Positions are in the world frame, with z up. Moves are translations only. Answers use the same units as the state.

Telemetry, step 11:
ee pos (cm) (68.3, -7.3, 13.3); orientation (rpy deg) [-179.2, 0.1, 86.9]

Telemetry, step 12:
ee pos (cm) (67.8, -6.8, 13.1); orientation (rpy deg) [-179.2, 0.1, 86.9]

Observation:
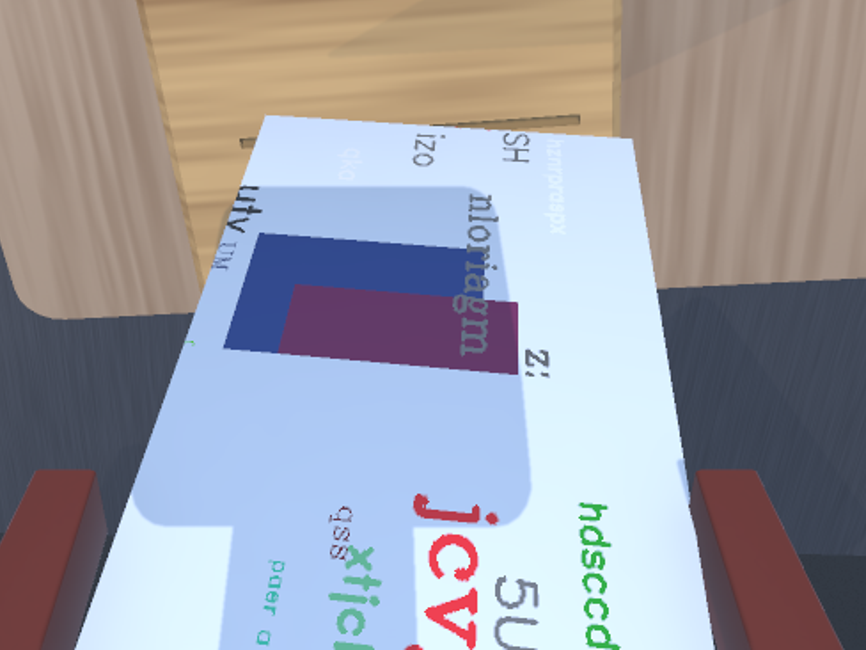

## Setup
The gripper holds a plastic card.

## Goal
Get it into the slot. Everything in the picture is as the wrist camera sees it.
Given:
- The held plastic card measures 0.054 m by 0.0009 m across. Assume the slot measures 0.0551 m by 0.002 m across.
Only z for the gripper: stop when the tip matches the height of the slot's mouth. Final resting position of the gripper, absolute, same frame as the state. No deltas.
(67.8, -6.8, 12.0)
